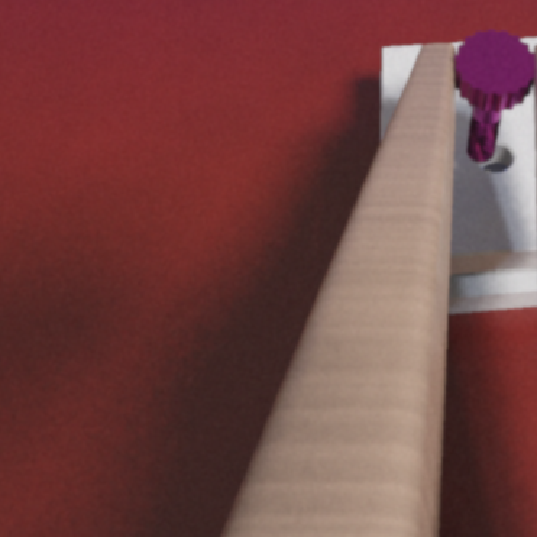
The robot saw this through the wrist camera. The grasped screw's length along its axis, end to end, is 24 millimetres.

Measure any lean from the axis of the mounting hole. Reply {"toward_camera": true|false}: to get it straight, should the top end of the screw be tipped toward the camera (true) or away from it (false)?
{"toward_camera": false}
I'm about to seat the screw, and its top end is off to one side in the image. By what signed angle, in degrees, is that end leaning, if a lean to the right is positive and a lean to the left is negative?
6°
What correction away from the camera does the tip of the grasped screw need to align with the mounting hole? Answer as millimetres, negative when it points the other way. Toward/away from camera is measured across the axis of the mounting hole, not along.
2.3
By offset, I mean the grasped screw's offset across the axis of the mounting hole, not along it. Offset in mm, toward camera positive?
2.3 mm
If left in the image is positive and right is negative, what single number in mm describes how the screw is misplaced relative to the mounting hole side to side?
+2.6 mm
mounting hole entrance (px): (495, 156)
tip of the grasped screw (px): (480, 151)
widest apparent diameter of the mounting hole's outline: 35 px
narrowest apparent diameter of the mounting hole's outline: 28 px
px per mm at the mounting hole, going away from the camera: 4.6
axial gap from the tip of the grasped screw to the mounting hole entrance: 4.7 mm
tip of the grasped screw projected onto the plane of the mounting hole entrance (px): (480, 167)
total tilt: 8°
